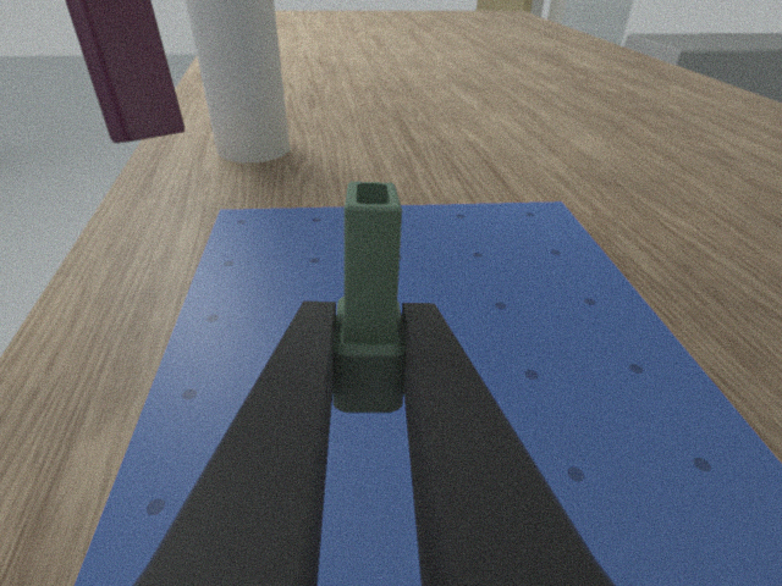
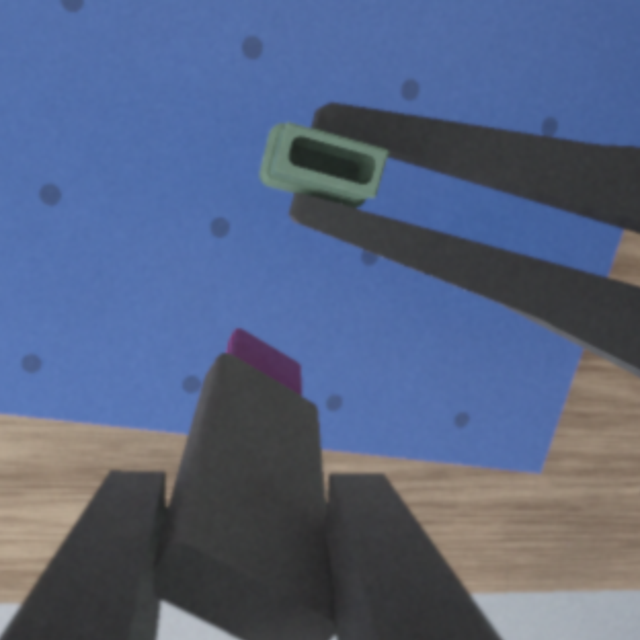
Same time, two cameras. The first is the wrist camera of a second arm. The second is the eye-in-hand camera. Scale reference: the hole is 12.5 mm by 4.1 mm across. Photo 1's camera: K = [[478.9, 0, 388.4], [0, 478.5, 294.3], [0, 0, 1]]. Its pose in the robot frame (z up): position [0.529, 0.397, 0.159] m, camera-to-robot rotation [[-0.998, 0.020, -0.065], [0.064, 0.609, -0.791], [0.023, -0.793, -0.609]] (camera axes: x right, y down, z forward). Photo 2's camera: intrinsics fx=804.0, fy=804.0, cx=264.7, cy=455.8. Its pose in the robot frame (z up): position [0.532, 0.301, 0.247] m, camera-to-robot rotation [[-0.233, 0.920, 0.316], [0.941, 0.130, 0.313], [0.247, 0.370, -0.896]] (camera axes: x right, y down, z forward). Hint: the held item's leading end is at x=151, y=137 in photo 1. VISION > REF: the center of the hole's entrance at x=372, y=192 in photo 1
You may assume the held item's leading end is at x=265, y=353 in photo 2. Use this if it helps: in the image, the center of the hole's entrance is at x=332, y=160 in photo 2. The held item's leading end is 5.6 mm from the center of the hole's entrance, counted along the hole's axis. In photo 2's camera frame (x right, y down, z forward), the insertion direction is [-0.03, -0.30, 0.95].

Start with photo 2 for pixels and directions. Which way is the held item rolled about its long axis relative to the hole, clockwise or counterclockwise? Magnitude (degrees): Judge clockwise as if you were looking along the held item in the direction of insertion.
17° clockwise

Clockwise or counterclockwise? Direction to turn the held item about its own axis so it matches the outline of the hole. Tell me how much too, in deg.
17° counterclockwise

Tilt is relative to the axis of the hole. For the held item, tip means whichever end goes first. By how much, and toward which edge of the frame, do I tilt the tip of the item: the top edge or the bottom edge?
8° toward the bottom edge

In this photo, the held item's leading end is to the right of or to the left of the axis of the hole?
left

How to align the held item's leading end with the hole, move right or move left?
right

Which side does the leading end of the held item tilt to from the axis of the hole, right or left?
right

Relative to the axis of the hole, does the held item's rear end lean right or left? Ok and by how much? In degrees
4° left

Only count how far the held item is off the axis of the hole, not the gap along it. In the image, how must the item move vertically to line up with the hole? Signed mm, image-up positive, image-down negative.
+26 mm

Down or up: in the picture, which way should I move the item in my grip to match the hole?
up

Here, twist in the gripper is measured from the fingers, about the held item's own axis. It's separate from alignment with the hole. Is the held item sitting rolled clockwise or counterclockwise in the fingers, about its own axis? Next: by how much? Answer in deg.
30° clockwise
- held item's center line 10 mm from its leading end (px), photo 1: x=125, y=49
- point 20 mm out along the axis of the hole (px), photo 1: x=377, y=15
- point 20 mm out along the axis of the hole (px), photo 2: x=351, y=152
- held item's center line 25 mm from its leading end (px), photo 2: x=259, y=421
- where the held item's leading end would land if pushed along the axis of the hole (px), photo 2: x=264, y=346
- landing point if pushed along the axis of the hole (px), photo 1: x=158, y=181

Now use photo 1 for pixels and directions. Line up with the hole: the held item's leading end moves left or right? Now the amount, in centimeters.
2.7 cm right

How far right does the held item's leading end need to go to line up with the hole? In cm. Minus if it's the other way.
+2.7

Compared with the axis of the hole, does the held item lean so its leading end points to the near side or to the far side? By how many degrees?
3° to the near side

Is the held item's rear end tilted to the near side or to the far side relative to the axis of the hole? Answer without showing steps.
far side
